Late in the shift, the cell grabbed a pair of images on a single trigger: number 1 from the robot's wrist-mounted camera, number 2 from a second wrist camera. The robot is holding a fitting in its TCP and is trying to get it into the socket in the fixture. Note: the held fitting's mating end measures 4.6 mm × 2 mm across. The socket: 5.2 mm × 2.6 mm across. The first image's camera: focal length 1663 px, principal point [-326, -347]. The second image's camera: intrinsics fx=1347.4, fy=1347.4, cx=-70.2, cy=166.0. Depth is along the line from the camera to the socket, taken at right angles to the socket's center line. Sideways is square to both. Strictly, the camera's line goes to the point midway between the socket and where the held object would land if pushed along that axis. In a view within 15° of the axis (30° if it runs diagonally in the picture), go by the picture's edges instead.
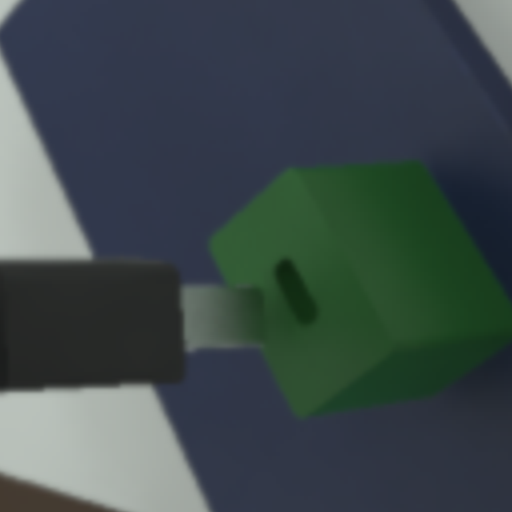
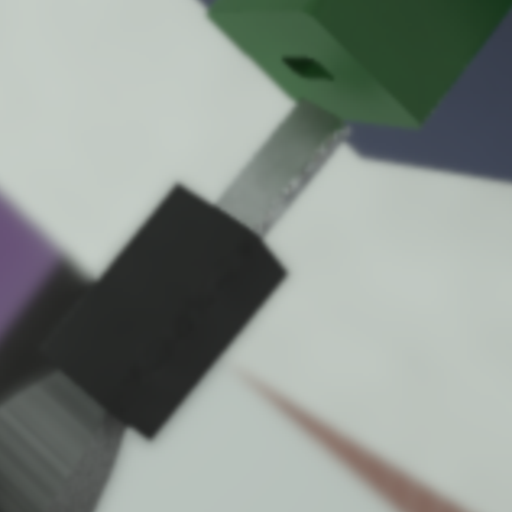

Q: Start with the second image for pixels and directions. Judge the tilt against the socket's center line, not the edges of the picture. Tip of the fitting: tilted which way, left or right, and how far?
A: 2° to the right
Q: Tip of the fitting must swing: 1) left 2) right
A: 1
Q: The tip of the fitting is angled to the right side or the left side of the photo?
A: It is angled to the right side.
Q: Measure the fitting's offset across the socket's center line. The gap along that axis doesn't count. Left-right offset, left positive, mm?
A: -3.2 mm
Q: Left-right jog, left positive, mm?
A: 3.2 mm
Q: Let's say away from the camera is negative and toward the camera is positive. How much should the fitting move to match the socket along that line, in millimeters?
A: +1.5 mm
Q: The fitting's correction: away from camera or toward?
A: Toward the camera.
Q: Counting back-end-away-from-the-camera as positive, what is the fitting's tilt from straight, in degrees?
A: 4 degrees
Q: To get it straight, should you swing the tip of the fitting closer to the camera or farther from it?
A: farther
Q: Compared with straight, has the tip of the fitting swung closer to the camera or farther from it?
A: closer
